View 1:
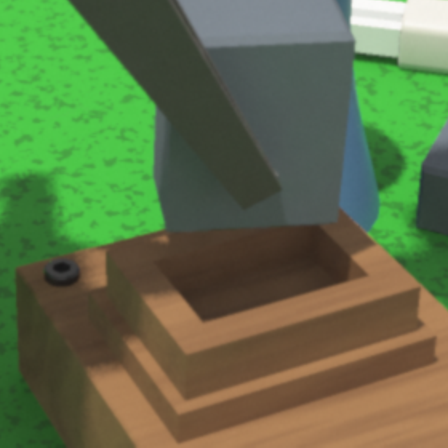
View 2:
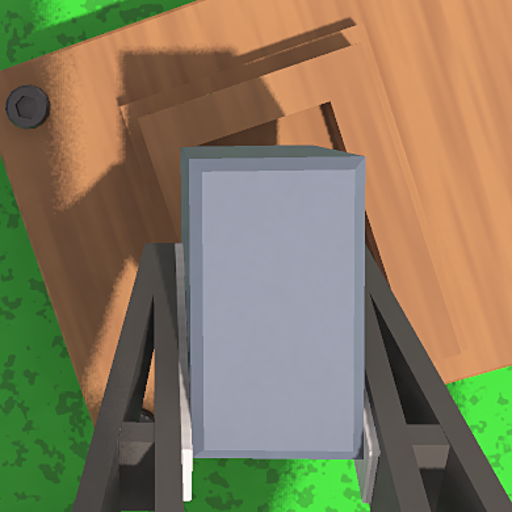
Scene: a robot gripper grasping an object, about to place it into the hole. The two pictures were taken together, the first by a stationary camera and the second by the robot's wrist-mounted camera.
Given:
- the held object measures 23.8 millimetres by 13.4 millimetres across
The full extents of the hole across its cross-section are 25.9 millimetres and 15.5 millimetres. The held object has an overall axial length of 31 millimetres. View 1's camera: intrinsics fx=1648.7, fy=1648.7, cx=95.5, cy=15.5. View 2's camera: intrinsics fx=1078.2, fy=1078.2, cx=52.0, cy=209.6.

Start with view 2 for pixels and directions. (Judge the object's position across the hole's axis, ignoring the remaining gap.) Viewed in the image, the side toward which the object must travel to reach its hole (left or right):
Right
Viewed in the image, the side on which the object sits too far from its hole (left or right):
Left
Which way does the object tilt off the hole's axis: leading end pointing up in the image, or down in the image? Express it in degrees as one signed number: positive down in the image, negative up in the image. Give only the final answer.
1
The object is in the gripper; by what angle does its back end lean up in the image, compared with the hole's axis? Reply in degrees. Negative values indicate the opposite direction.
1
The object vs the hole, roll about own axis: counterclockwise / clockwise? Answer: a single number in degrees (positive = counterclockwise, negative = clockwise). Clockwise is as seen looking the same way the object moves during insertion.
-18
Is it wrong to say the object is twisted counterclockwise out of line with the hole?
Yes
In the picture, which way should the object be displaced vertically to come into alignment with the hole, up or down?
Up
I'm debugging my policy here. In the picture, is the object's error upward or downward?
Downward
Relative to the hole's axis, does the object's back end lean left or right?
right
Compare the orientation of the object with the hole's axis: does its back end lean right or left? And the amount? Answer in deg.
right, 2 deg
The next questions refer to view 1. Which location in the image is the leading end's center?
[242, 204]
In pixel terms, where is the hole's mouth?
[260, 268]
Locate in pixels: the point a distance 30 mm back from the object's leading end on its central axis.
[255, 17]
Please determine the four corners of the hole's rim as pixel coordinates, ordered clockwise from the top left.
[152, 261], [312, 218], [369, 275], [203, 323]
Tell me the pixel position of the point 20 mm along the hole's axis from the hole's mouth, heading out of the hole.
[266, 145]
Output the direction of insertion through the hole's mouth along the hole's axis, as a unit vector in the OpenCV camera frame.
[0.01, 0.89, 0.45]
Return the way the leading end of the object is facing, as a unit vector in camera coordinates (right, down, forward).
[-0.01, 0.87, 0.49]
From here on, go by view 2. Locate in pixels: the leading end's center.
[245, 258]
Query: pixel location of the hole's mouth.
[297, 234]
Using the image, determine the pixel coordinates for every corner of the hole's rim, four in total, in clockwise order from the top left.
[194, 146], [330, 101], [402, 324], [266, 364]
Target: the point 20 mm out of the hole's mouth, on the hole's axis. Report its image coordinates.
[316, 262]
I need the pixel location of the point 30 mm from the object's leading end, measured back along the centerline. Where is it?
[277, 310]
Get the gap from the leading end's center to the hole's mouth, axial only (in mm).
6.9 mm
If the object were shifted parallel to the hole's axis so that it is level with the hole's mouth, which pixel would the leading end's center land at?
[242, 249]
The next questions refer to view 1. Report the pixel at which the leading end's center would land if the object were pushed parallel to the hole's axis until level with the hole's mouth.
[241, 244]
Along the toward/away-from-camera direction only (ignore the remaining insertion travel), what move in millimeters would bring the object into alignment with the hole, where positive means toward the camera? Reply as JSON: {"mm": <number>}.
{"mm": 5.5}
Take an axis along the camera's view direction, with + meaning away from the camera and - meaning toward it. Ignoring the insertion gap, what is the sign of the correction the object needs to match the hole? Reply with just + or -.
-
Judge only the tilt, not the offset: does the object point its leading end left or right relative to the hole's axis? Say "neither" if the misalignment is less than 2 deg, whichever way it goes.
neither
